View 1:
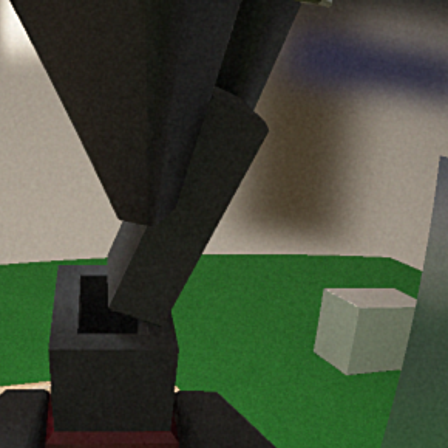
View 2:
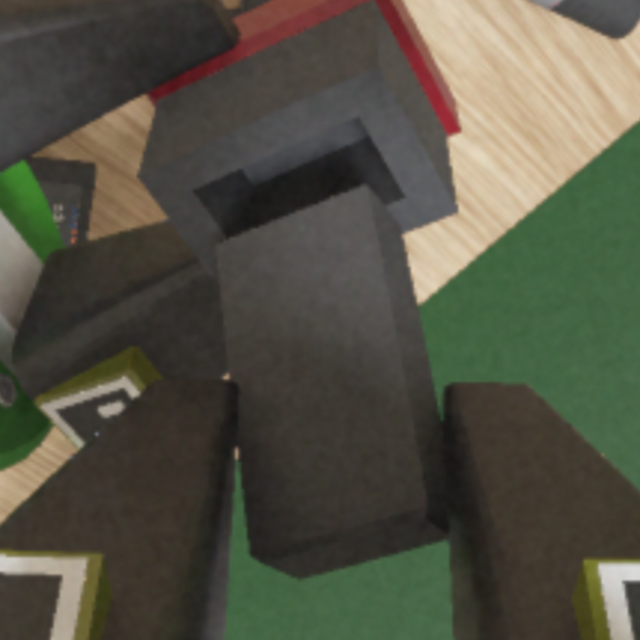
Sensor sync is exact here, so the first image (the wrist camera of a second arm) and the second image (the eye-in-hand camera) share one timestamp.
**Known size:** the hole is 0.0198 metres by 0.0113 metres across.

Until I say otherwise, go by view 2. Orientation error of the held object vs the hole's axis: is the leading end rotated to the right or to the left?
left
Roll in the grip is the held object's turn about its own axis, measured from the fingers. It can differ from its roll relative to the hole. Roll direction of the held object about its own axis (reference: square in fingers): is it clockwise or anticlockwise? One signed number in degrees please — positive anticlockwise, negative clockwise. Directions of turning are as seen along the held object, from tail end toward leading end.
25.9
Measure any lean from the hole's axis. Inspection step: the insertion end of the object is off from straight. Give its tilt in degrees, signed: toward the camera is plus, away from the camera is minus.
19.2°
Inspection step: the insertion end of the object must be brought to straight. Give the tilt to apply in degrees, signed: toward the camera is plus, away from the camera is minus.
-19.2°
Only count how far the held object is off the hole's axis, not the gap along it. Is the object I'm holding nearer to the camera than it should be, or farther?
It's farther than it should be.
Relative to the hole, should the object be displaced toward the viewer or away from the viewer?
Toward the viewer
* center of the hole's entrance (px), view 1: [111, 301]
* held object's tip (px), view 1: [131, 291]
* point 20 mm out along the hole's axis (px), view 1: [113, 192]
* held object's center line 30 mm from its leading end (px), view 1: [210, 133]
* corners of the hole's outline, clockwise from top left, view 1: [80, 275], [140, 275], [148, 333], [77, 333]
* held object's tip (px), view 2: [308, 229]
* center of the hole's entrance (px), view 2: [299, 193]
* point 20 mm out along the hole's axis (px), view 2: [293, 312]
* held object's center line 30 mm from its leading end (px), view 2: [348, 489]
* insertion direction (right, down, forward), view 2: [0.02, -0.73, 0.69]
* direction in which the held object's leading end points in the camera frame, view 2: [-0.13, -0.91, 0.40]
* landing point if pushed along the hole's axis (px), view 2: [308, 217]
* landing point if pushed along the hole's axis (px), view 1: [130, 303]
